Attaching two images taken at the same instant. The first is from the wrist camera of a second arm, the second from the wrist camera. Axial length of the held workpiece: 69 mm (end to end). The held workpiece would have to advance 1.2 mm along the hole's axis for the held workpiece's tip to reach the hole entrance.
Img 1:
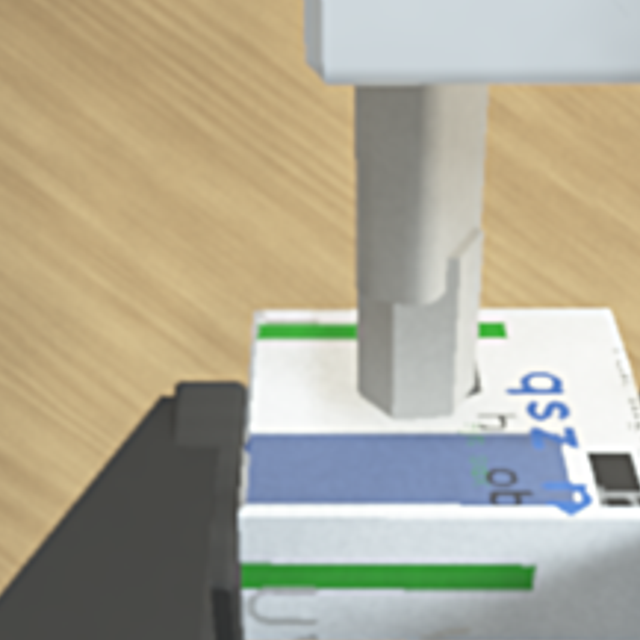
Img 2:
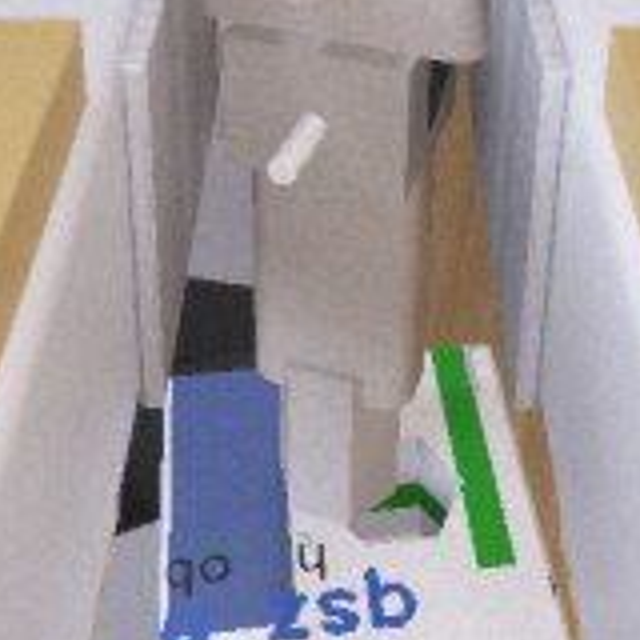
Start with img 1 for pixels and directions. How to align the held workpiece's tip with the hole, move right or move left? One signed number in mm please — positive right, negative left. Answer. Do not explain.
0.4

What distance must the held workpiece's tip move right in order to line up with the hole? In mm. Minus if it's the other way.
0.4

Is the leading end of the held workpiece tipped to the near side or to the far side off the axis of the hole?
Near side

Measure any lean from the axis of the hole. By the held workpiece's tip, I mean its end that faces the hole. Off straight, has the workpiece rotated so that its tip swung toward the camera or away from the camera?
Toward the camera

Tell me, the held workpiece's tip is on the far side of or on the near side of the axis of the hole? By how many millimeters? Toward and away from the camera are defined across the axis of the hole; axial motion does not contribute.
Near side, 4.9 mm

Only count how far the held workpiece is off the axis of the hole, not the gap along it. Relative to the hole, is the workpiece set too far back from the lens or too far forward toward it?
Too far forward toward the lens, 4.9 mm.
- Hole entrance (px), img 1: (421, 373)
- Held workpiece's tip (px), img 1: (415, 392)
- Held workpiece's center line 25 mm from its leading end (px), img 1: (422, 133)
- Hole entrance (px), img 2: (392, 489)
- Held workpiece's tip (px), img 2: (338, 477)
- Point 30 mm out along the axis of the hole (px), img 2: (385, 223)
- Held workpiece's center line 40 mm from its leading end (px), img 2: (344, 94)
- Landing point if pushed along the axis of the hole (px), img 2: (338, 486)
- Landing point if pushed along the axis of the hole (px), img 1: (415, 402)

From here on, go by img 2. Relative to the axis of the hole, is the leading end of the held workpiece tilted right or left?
Left

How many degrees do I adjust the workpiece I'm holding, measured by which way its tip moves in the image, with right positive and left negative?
2.9°
